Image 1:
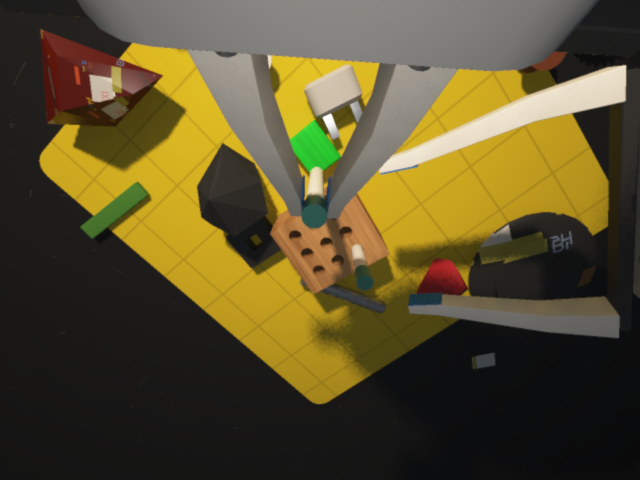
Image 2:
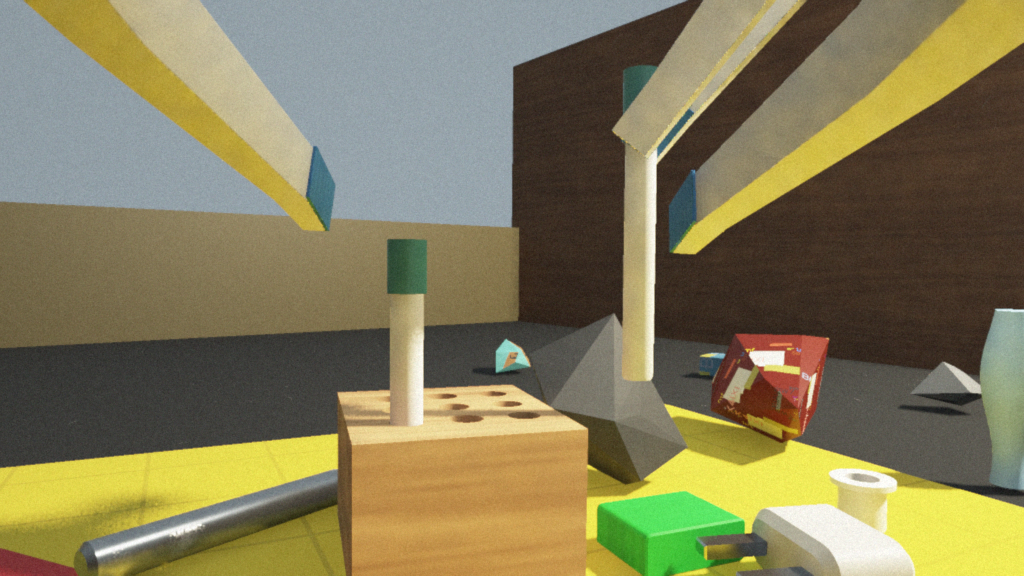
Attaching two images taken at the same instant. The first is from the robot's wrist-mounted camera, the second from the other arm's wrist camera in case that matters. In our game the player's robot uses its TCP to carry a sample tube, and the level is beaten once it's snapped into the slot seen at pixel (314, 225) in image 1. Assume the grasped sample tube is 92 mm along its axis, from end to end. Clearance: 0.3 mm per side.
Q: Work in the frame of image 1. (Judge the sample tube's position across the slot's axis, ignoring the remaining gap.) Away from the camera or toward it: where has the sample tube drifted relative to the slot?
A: Toward it

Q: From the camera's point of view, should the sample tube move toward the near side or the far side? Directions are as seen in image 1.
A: Toward the far side.
